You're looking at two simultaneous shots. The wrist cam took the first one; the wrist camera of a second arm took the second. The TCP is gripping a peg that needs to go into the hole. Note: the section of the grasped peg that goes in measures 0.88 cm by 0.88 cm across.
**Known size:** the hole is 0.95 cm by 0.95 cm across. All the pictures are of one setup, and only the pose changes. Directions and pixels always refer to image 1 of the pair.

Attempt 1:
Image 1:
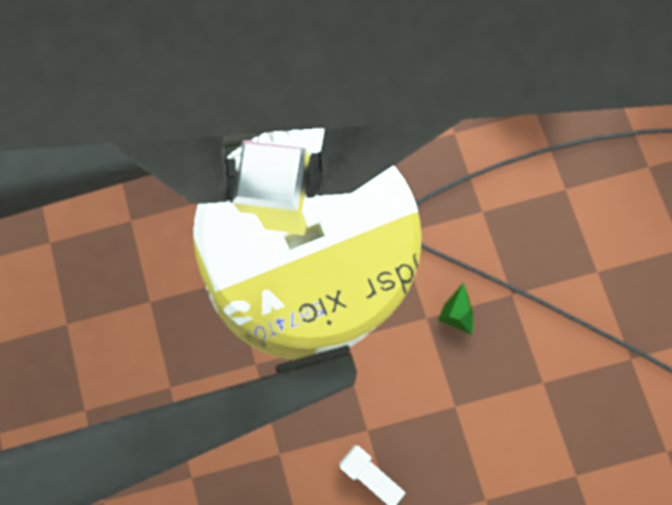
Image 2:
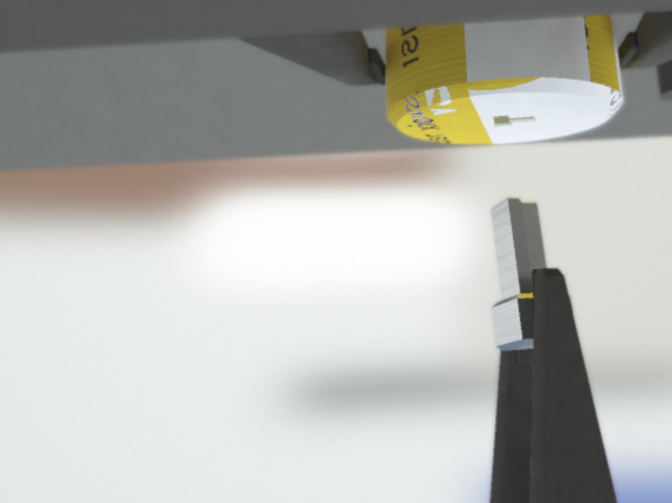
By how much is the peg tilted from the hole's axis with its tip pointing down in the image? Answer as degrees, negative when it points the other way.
1
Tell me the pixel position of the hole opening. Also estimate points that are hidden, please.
[299, 225]

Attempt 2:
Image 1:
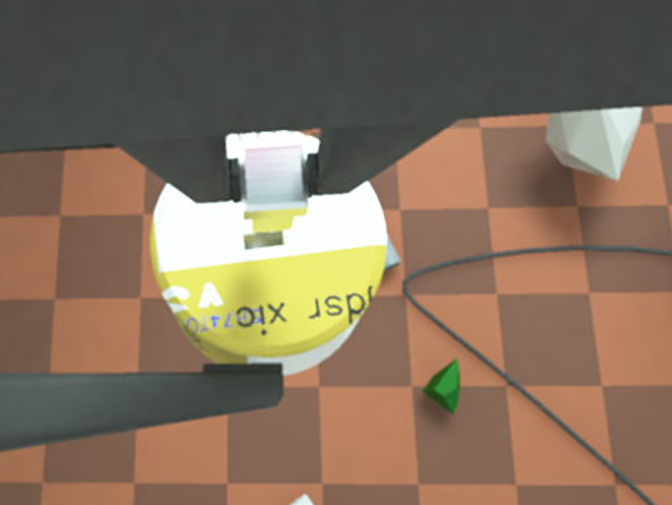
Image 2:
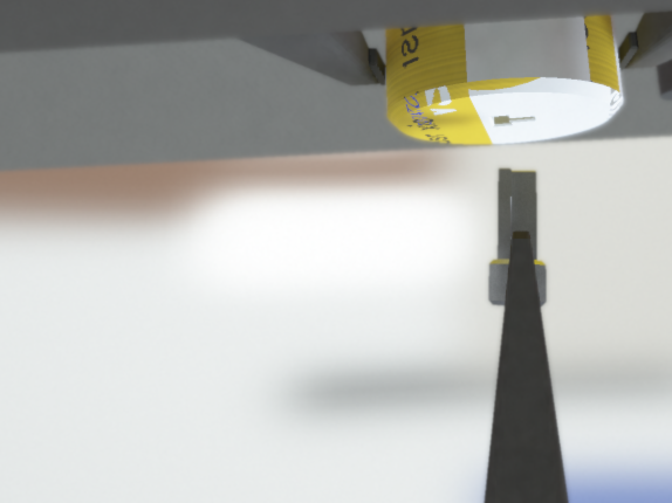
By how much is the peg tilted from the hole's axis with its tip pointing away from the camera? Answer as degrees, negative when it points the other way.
4
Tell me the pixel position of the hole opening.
[261, 228]
